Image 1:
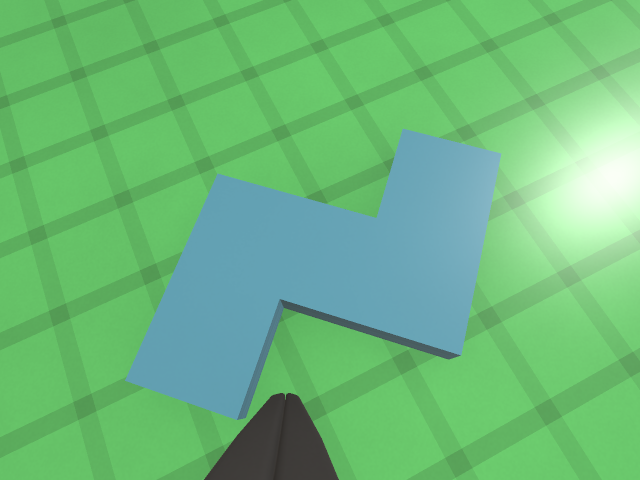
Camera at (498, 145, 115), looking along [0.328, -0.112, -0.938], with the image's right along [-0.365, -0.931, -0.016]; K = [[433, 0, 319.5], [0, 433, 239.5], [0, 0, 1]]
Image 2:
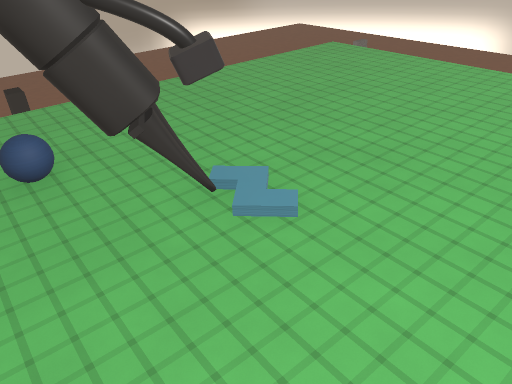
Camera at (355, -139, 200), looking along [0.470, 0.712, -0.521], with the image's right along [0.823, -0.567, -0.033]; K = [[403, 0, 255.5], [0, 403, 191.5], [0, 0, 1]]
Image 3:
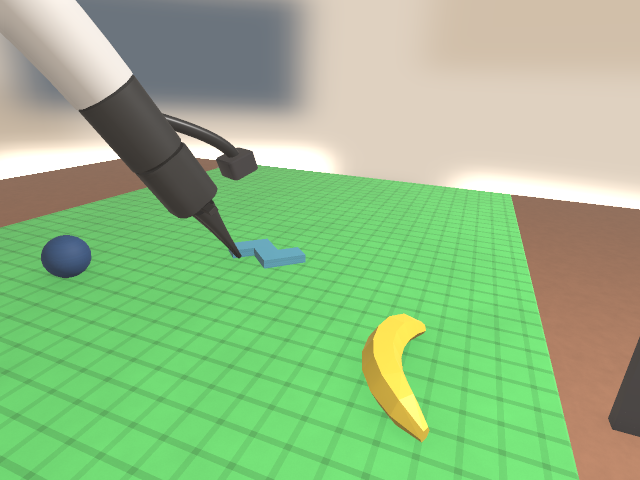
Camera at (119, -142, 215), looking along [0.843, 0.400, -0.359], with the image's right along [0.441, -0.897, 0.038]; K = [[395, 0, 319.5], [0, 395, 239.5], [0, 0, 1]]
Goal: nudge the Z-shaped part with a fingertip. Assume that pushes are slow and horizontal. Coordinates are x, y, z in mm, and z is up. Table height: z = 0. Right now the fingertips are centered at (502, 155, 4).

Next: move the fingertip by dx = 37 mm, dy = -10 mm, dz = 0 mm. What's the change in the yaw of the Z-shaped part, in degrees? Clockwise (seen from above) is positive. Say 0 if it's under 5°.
20

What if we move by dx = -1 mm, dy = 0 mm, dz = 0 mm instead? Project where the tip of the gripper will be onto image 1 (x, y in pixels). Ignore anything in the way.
(287, 406)

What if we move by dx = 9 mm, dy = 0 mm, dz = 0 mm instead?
(273, 364)
